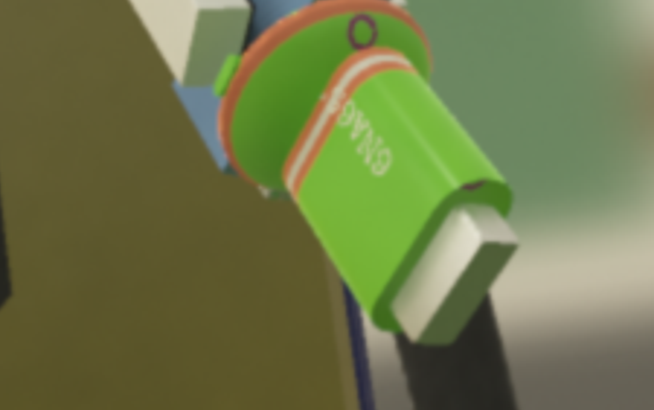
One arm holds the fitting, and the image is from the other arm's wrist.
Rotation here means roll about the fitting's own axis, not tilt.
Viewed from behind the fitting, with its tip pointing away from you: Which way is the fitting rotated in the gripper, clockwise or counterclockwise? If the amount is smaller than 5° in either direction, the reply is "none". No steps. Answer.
counterclockwise

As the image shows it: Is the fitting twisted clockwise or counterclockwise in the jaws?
clockwise

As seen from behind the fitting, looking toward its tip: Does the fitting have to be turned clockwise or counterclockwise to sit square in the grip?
clockwise

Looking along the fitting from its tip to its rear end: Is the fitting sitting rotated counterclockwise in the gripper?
no
